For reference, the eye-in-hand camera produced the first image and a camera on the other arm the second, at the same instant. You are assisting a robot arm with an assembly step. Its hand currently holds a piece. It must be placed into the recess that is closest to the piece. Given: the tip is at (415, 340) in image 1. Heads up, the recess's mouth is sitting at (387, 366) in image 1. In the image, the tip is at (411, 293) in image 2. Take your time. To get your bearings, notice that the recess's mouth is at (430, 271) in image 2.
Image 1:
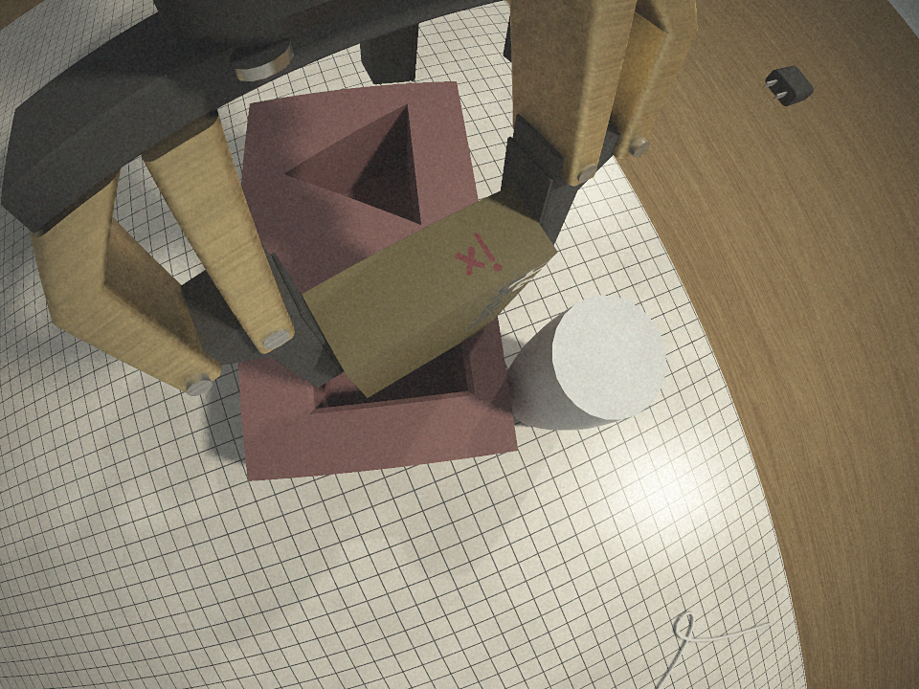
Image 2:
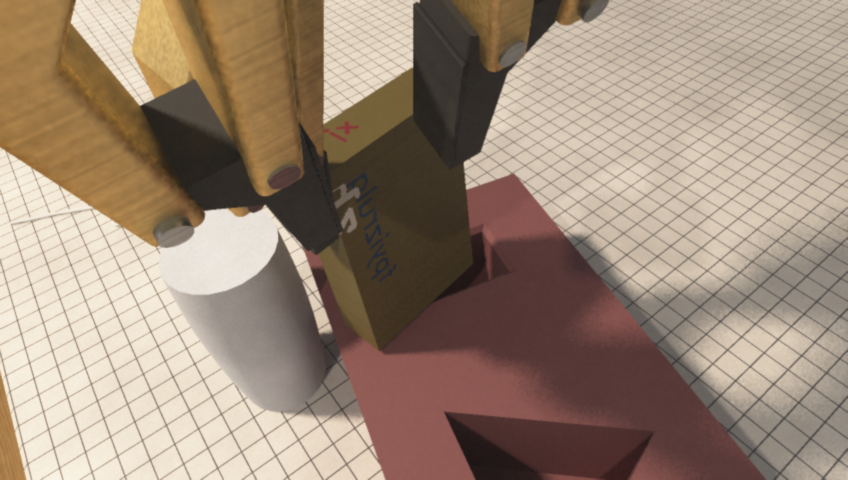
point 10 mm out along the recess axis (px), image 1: (385, 361)
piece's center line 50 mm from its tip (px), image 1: (424, 305)
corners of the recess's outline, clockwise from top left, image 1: (308, 343), (459, 326), (468, 390), (313, 408)
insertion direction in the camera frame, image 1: [-0.11, 0.20, 0.97]
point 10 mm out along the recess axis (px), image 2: (429, 254)
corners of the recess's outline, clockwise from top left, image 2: (353, 274), (482, 228), (509, 268), (372, 320)
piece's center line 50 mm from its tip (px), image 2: (388, 192)
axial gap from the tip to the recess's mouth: 2 mm
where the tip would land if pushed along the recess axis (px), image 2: (411, 296)
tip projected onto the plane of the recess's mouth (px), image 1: (415, 342)

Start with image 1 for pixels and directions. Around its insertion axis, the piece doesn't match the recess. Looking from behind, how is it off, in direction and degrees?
Counter-clockwise by 24°

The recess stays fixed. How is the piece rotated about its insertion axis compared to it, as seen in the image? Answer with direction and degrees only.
counterclockwise 24 degrees

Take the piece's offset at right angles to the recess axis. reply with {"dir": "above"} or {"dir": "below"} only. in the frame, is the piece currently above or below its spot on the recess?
{"dir": "above"}

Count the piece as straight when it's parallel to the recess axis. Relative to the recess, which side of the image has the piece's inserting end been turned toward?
Left

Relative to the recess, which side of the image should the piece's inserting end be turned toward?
Right

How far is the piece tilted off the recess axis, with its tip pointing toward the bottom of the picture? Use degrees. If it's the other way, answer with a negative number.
-2

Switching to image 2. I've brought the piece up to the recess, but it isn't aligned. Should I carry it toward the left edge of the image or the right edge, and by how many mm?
The right edge, 8 mm

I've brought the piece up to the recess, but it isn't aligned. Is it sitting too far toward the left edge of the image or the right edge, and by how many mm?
The left edge, 8 mm
